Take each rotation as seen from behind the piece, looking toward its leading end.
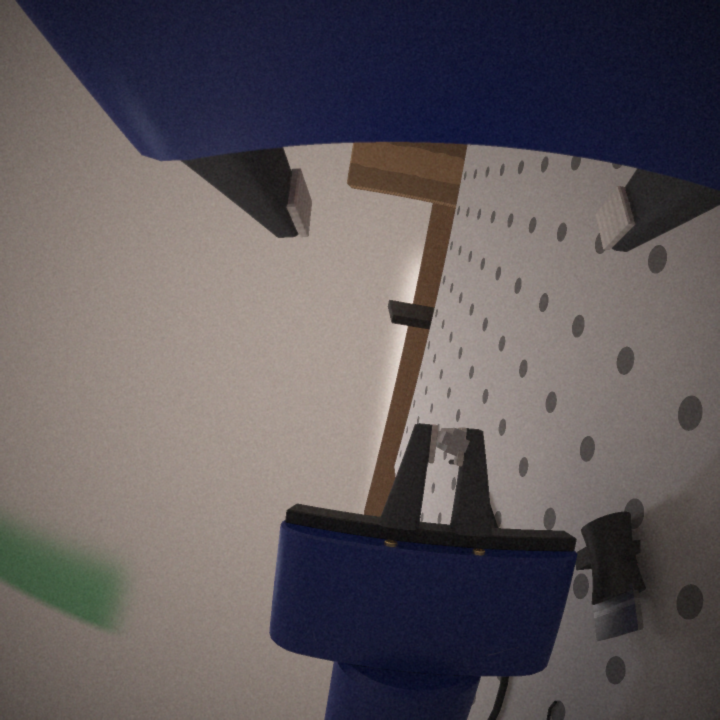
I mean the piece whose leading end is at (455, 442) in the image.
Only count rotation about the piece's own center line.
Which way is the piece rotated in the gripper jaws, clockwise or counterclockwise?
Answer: counterclockwise

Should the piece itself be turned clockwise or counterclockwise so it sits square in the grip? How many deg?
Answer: 16° clockwise
